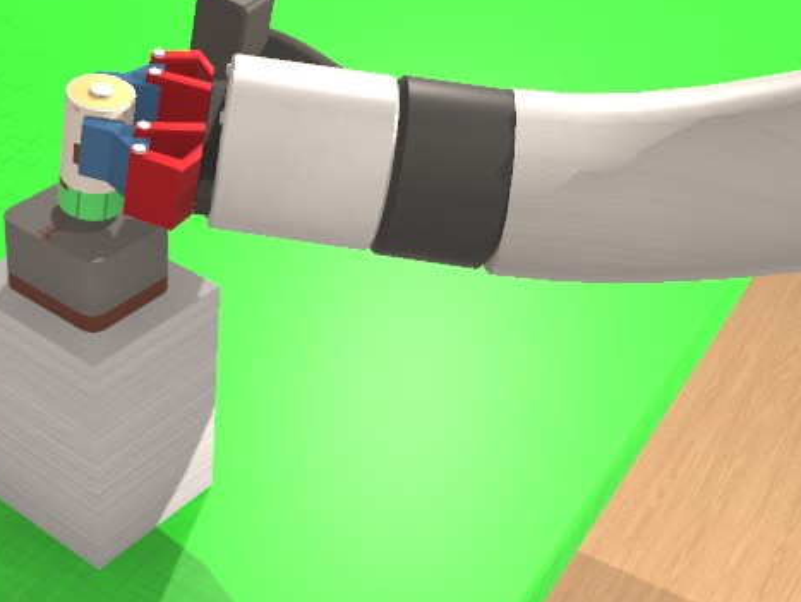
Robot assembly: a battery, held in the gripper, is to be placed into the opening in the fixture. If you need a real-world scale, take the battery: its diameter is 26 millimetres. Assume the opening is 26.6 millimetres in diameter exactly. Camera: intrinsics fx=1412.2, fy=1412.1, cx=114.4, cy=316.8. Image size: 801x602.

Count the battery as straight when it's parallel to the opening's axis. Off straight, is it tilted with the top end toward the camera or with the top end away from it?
Top toward
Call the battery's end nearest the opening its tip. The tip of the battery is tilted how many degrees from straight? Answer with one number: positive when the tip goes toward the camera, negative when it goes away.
-4°
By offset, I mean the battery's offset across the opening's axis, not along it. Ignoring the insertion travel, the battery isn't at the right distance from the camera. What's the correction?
Move it farther from the camera.
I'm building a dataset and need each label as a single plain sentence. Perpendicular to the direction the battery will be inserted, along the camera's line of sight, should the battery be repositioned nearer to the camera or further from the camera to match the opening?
It should be repositioned further from the camera.
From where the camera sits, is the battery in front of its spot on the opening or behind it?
in front
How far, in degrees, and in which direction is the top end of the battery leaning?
5° to the right
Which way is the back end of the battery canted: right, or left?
It's canted right.
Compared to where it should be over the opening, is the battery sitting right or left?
right
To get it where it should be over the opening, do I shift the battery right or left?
left
